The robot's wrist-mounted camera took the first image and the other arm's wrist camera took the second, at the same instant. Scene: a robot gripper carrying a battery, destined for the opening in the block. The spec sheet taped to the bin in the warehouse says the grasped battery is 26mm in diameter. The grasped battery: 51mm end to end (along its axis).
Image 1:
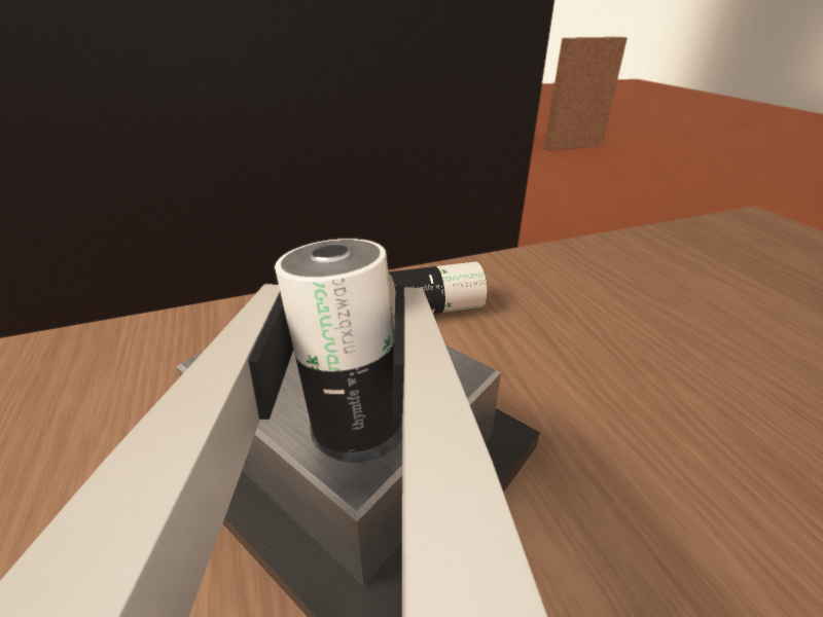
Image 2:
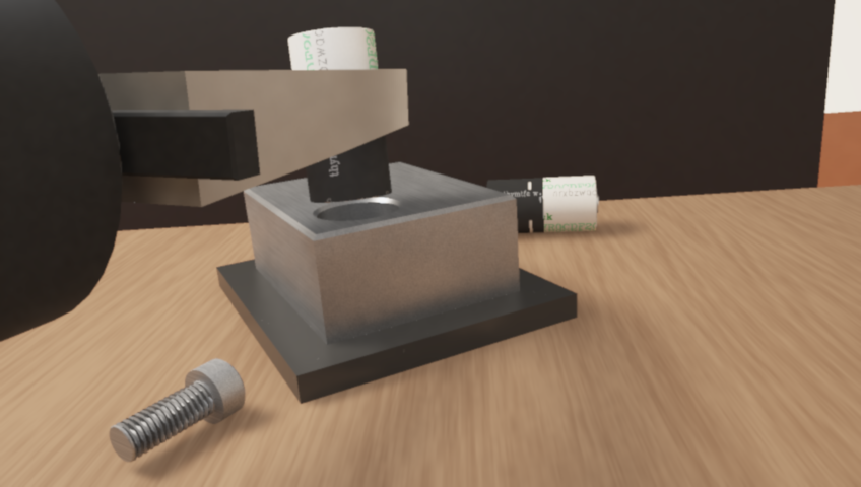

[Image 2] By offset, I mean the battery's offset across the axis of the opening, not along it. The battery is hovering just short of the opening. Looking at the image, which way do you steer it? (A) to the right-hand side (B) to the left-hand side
A
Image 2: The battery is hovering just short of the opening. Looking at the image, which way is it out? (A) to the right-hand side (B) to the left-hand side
B
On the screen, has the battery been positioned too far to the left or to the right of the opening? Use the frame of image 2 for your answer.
It has been positioned too far to the left.
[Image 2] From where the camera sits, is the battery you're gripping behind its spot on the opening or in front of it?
In front
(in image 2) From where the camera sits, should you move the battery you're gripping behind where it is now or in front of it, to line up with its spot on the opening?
Behind
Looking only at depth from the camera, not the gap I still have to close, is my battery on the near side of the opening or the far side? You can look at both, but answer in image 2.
It's on the near side.
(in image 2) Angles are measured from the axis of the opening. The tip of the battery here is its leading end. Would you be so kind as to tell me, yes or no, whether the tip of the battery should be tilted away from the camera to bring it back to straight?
Yes
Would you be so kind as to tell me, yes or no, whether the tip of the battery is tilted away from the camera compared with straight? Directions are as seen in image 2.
No
